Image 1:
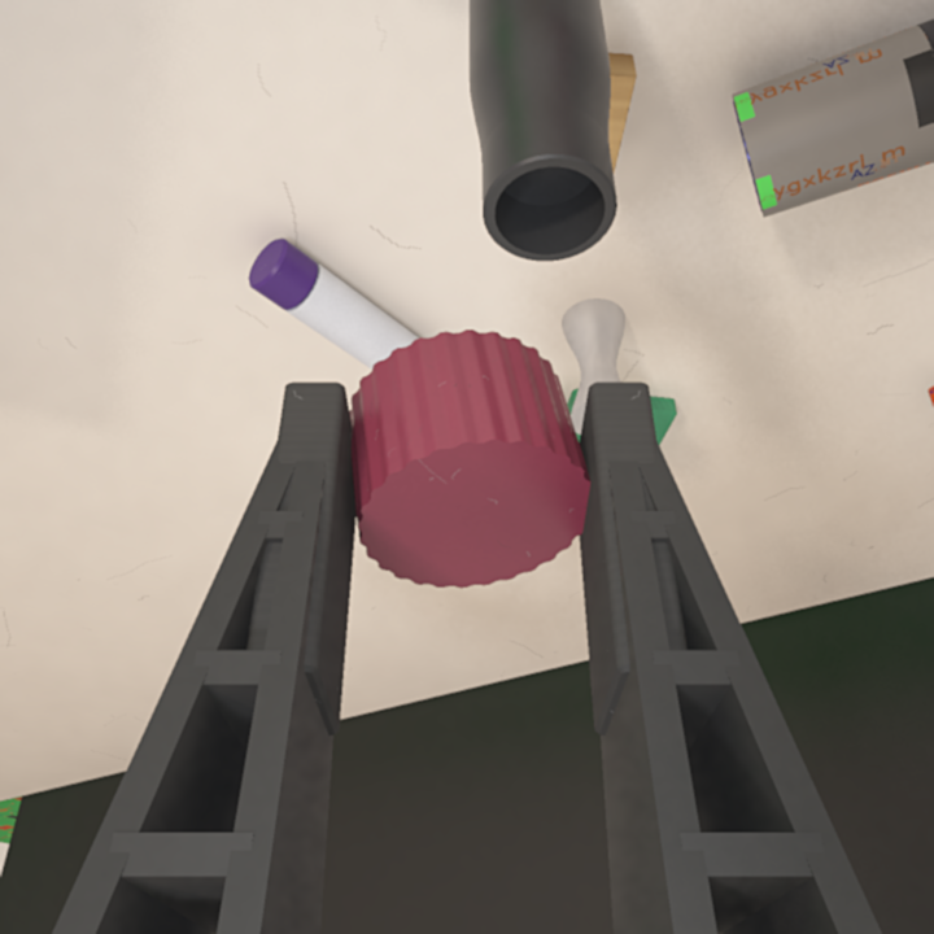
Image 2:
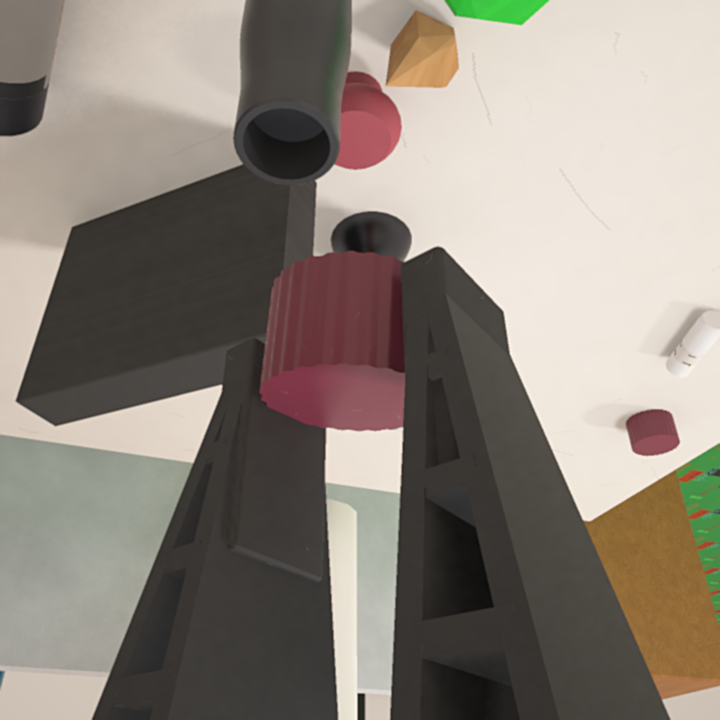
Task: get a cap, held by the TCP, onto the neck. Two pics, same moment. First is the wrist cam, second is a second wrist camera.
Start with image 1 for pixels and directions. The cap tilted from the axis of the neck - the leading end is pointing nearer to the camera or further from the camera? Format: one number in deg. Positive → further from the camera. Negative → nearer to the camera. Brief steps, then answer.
If it were straight, the cap would be seen about 52° from end-on
It's seen about 46° from end-on
Its back end leans 52 - 46 = 6° nearer to the camera, so its leading end points further from the camera
Answer: 6

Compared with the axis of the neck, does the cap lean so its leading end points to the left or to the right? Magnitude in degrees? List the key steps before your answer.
Leading end at (456, 412)
10 mm back along its center line: (467, 469)
If it were straight, that would be at (455, 475)
The difference has a component of 12.1 px to the right
At about 7.91 px/mm, that's 12.1 / 7.91 = 1.5 mm
Its back end leans asin(1.5 / 10) = 9° that way, so its leading end points to the left
Answer: left, 9 degrees

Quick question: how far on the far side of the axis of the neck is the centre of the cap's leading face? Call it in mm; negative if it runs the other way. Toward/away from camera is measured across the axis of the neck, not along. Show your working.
Image 1: leading end at (456, 412), neck at (549, 212)
Image 2: leading end at (358, 299), neck at (286, 145)
Let g be the gap along the axis, d the offset away from image 1's camera, and s the offset to the right in image 1
s ≈ -14.8 mm
In image 1 it looks 24.2 mm out along the axis: 0.65 g + 0.76 d + 0.06 s = 24.2
In image 2 it looks 22.8 mm out along the axis: 0.63 g - 0.5 d + 0.6 s = 22.8
Solving: g = 45.6 mm, d = -6.0 mm
Answer: -6.0

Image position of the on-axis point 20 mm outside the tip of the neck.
(556, 299)

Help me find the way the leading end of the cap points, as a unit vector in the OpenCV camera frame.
[-0.15, -0.75, 0.64]

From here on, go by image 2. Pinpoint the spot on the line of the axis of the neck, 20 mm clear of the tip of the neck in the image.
(280, 213)

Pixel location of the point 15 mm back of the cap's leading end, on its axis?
(353, 382)

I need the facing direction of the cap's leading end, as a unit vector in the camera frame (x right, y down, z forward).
[0.05, -0.91, 0.41]

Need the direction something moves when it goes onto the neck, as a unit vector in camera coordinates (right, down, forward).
[0.00, -0.82, 0.57]

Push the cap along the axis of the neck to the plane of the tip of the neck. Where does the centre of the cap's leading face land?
(358, 124)

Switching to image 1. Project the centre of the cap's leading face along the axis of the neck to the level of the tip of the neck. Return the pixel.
(458, 188)
